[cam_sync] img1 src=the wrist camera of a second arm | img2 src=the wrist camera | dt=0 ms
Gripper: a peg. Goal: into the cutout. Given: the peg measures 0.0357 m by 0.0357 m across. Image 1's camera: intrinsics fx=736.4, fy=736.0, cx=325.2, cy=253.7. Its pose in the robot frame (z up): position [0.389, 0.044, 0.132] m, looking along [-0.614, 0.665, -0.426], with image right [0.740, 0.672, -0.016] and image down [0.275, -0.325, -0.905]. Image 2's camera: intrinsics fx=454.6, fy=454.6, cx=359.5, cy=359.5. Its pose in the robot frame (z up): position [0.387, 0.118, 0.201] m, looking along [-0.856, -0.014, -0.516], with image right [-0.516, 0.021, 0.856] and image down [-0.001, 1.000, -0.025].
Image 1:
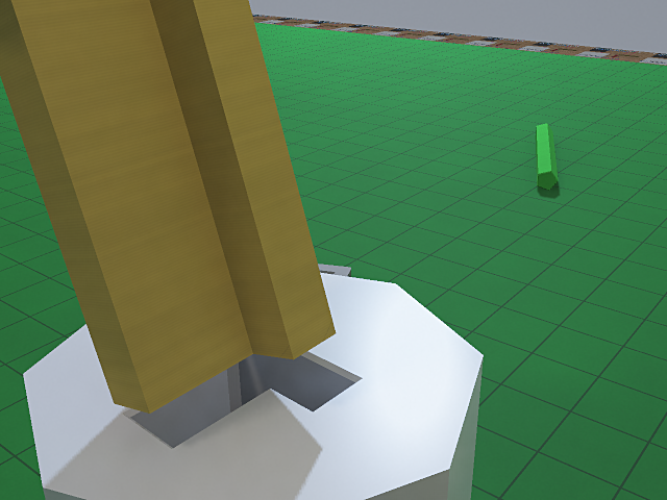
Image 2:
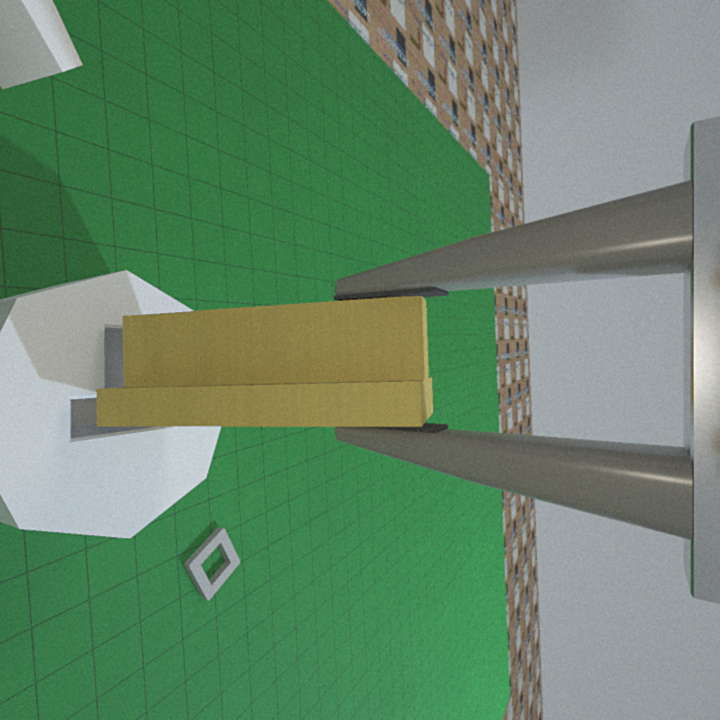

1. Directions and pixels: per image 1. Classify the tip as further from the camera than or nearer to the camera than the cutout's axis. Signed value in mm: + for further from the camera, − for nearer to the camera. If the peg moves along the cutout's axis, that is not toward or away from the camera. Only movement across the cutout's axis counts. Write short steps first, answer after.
Image 1: tip at [209, 364], cutout at [226, 383]
Image 2: tip at [136, 368], cutout at [126, 379]
Let g be the gap along the axis, d the offset away from image 1's camera, and s the offset to the right in image 1
s ≈ -3.0 mm
In image 1 it looks 4.0 mm out along the axis: 0.82 g + 0.57 d + 0.01 s = 4.0
In image 2 it looks -3.9 mm across the axis (down is positive): 0.58 d + 0.82 s = -3.9
Solving: g = 6.6 mm, d = -2.5 mm
Final answer: -2.5
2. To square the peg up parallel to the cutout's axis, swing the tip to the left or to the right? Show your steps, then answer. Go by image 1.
Tip at [209, 364]
50 mm back along its center line: [130, 109]
If it were straight, that would be at [183, 108]
The difference has a component of 56.7 px to the left
At about 5.98 px/mm, that's 56.7 / 5.98 = 9.5 mm
Its tail end leans asin(9.5 / 50) = 11° that way, so its tip points to the right
Final answer: left
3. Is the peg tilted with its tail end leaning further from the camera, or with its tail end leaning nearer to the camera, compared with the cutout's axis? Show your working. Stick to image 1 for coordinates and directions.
If it were straight, the peg would be seen about 57° from end-on
It's seen about 71° from end-on
Its tail end leans 71 - 57 = 14° further from the camera, so its tip points nearer to the camera
Final answer: further
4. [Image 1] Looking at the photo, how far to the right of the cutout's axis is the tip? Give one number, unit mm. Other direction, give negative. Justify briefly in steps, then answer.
Tip at [209, 364], cutout at [226, 383]
Gap along the axis ≈ 6.6 mm
Pushed straight in, it lands at [212, 393]
Its miss has a component of 15.2 px to the left
Scale that way ≈ 5.1 px/mm
Offset = 15.2 / 5.1 = 3.0 mm
Final answer: -3.0
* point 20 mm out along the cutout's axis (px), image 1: [218, 296]
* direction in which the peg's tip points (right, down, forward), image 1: [0.24, 0.94, 0.23]
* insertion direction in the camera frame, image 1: [0.02, 0.90, 0.43]
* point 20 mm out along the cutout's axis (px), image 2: [161, 379]
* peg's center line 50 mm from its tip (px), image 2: [268, 363]
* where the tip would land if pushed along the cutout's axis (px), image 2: [125, 368]
